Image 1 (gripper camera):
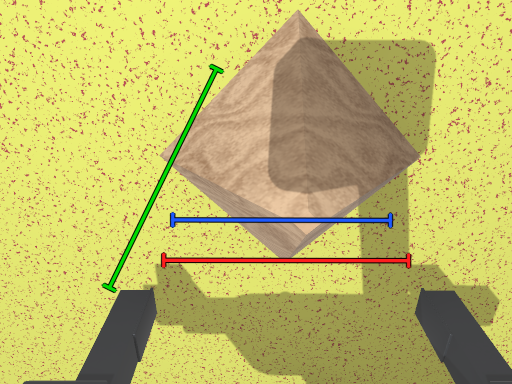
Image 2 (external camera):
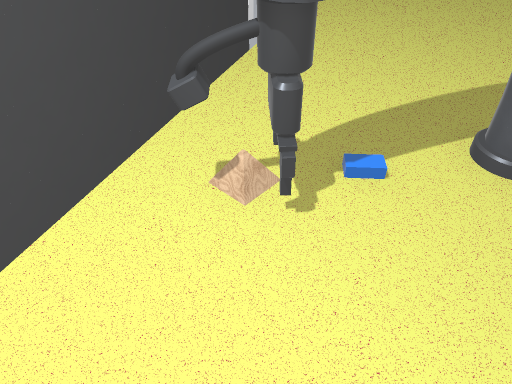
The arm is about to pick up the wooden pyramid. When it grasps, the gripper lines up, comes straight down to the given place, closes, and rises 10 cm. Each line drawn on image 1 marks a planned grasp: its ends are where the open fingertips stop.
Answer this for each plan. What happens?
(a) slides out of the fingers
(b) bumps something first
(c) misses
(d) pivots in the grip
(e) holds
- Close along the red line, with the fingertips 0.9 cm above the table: a
